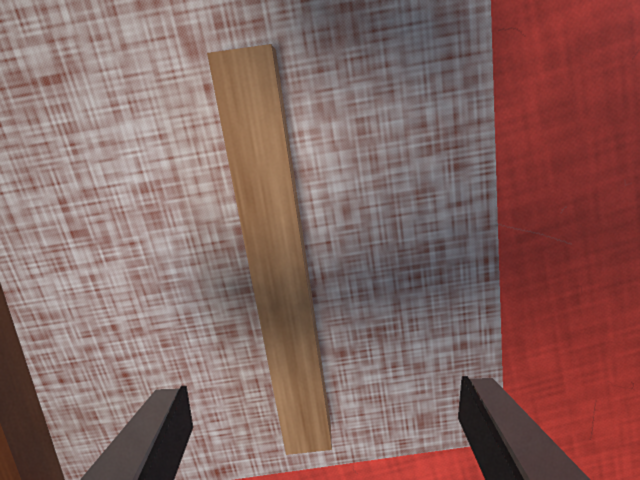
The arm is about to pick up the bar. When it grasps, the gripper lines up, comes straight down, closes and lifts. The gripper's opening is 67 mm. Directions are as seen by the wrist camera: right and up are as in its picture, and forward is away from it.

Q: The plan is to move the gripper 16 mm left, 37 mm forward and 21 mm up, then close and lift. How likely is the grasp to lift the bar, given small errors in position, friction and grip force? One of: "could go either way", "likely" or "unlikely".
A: unlikely

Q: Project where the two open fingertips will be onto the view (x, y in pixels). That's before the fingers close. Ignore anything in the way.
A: (178, 299) and (376, 292)

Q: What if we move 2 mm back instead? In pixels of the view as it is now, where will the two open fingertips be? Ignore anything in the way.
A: (188, 408) and (461, 399)

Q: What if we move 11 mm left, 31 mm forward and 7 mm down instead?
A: (184, 388) and (391, 381)

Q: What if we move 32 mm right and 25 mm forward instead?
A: (319, 374) and (537, 367)

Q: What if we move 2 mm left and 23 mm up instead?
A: (182, 314) and (451, 304)
